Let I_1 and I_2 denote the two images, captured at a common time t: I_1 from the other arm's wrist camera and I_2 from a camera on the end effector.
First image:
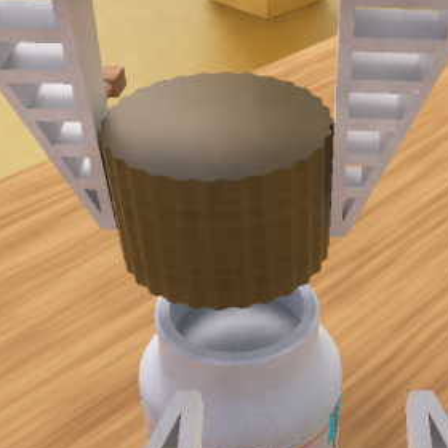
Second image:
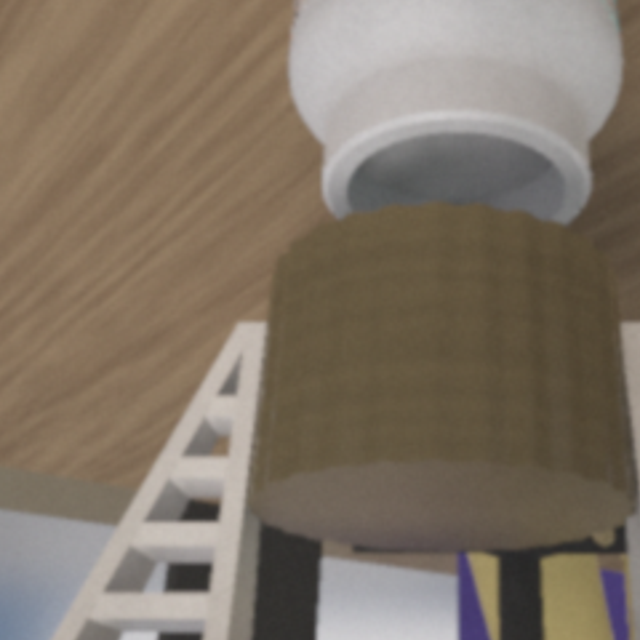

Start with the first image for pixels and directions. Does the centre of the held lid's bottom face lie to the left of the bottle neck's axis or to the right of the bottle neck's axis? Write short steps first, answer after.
Leading end at [227, 243], bottle neck at [237, 305]
Gap along the axis ≈ 16.1 mm
Pushed straight on, it lands at [230, 299]
Its miss has a component of 6.1 px to the left
Scale that way ≈ 4.31 px/mm
Offset = 6.1 / 4.31 = 1.4 mm
So: left
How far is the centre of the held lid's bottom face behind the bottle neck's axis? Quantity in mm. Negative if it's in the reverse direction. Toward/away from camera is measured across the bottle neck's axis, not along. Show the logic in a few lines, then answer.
The first image: leading end at [227, 243], bottle neck at [237, 305]
The second image: leading end at [444, 291], bottle neck at [456, 197]
Let g be the gap along the axis, d the offset away from the first image's camera, and s the offset to the right in the first image
s ≈ -1.4 mm
In the first image it looks 13.8 mm out along the axis: 0.76 g + 0.64 d = 13.8
In the second image it looks 12.4 mm out along the axis: 0.84 g - 0.53 d - 0.07 s = 12.4
Solving: g = 16.1 mm, d = 2.4 mm
So: 2.4
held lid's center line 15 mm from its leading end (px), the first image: [222, 183]
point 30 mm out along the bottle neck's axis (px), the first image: [230, 194]
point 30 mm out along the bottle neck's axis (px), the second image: [457, 397]
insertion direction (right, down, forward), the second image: [0.00, -0.88, 0.48]
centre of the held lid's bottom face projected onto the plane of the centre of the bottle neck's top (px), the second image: [444, 189]
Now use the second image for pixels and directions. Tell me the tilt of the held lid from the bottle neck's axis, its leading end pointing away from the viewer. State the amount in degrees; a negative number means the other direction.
0
